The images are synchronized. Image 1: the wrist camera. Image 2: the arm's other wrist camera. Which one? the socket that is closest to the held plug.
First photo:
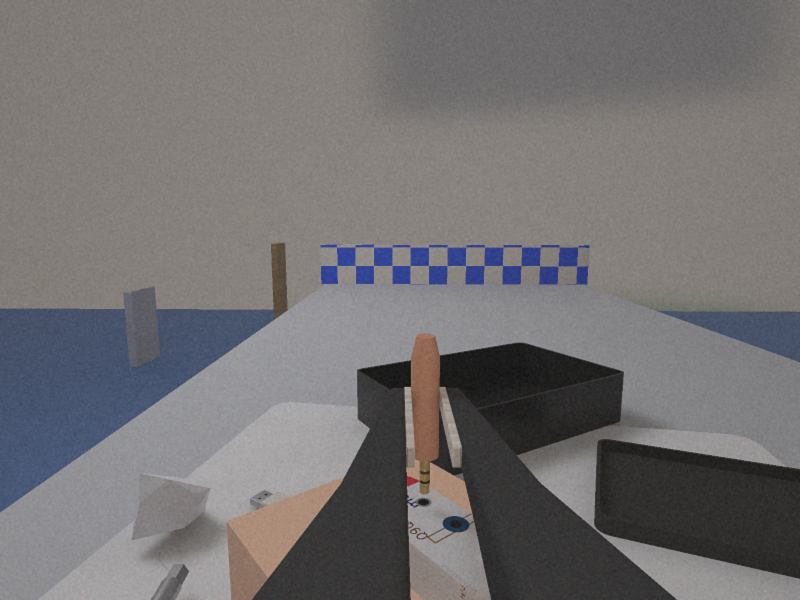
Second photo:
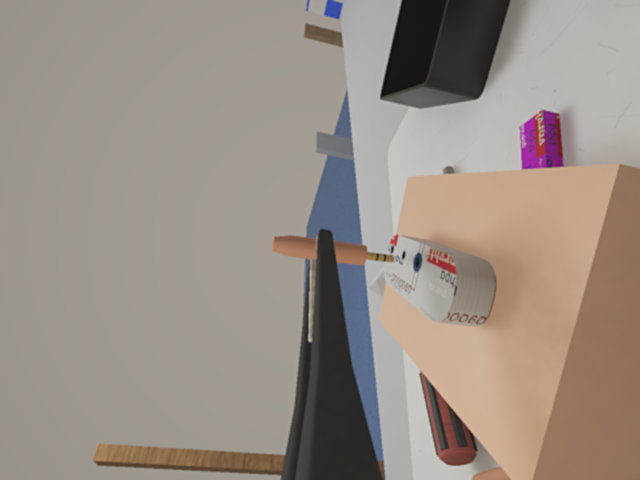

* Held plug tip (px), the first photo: (424, 492)
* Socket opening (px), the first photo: (423, 502)
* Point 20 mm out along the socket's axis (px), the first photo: (423, 447)
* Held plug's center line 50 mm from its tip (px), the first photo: (425, 350)
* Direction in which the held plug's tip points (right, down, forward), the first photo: [0.00, 0.98, 0.19]
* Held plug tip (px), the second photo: (393, 259)
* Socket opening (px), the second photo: (403, 255)
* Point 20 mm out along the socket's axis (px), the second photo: (362, 248)
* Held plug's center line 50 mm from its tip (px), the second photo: (283, 245)
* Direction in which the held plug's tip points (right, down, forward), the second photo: [0.97, 0.13, 0.19]
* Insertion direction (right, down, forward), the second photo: [0.97, 0.16, 0.16]
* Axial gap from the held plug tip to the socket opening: 6 mm
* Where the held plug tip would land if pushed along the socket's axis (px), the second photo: (405, 260)
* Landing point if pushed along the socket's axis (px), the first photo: (424, 508)
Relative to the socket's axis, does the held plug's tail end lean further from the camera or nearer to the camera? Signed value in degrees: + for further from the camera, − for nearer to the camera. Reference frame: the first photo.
-2
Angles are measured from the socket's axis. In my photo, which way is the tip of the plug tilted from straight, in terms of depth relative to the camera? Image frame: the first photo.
Away from the camera
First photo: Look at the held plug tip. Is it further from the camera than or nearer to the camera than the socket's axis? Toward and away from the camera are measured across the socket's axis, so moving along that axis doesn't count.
Nearer
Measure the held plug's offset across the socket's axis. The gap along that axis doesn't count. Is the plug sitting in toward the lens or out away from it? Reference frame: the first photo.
in
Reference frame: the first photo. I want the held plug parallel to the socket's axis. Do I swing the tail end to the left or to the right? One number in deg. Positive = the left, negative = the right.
0
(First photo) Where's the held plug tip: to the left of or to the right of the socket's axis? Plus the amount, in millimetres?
0 mm
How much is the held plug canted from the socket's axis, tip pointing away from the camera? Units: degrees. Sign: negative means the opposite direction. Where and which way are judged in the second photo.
1
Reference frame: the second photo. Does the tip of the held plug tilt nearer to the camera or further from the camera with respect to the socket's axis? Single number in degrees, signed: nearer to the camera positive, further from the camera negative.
-1
